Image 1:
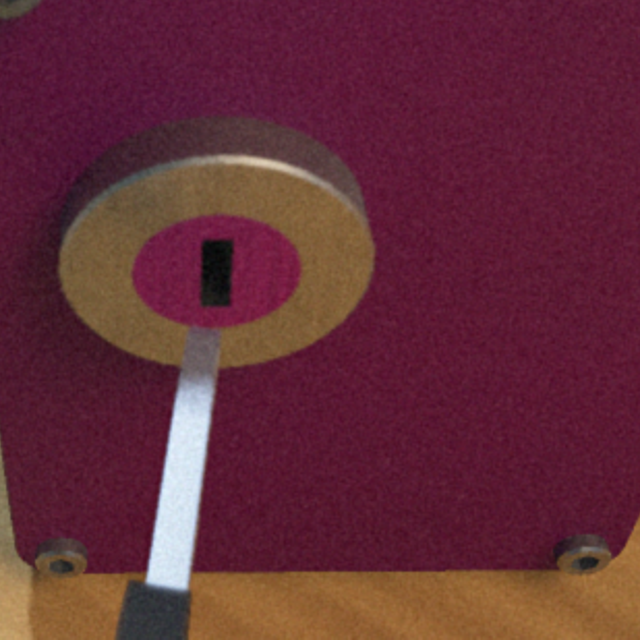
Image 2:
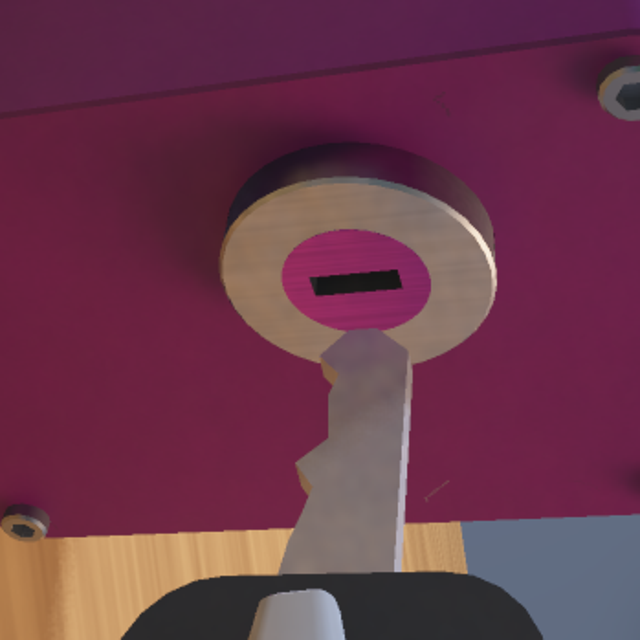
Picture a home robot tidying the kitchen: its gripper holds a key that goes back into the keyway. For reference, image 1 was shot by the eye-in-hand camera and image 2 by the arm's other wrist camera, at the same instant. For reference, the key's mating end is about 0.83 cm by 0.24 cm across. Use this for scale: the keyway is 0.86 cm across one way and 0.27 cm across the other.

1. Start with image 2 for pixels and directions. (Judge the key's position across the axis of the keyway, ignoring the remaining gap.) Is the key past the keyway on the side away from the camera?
No
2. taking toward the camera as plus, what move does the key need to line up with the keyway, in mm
-1.8 mm
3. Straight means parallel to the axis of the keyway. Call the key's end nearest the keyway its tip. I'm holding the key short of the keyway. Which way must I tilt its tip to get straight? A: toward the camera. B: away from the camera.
A
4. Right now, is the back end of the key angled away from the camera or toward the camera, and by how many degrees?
Toward the camera, 9.9 degrees
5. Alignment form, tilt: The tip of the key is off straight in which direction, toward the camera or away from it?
The tip is off straight by 9.9° away from the camera.
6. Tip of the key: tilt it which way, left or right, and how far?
2.3° to the left
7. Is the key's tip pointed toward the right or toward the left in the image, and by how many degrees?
Toward the right, 2.3°
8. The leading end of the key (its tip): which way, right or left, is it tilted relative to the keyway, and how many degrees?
Right, 2.3°
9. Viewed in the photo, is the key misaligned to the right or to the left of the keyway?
Right
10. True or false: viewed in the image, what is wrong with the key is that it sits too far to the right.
True
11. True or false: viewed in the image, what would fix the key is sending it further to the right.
False
